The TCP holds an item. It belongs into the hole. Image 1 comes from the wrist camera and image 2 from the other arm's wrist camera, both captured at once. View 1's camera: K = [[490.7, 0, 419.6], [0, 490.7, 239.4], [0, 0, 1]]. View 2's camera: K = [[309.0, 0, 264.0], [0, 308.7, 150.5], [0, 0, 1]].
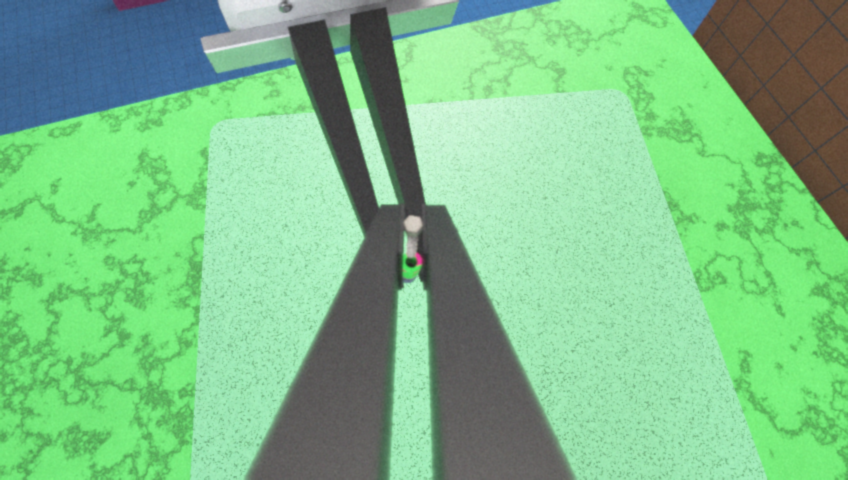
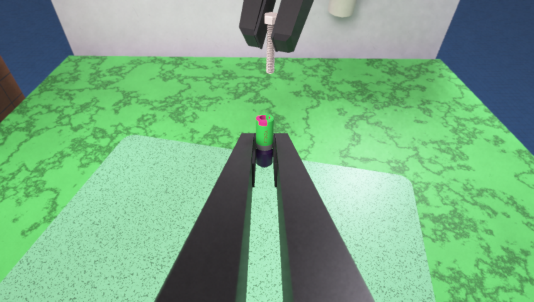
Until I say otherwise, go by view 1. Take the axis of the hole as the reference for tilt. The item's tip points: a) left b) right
b
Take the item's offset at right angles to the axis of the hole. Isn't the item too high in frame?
No
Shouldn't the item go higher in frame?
Yes
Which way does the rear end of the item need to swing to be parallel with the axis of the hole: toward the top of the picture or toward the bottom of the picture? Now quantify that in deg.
Down, 8°
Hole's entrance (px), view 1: (411, 261)
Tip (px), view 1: (411, 252)
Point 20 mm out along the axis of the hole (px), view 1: (416, 247)
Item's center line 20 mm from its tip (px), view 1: (413, 225)
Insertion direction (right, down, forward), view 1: [-0.09, 0.26, 0.96]
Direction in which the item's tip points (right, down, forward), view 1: [-0.04, 0.39, 0.92]
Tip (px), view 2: (270, 71)
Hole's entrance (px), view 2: (264, 117)
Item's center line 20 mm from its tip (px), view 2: (271, 16)
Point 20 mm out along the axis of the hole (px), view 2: (265, 69)
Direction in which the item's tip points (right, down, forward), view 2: [-0.01, 0.75, 0.66]
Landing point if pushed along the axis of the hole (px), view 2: (269, 116)
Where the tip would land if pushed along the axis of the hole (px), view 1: (407, 265)
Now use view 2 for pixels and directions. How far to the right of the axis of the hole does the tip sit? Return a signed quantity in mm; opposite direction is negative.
1.7
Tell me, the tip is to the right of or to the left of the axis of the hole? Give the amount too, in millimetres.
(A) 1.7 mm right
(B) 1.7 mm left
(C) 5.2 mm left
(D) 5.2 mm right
A
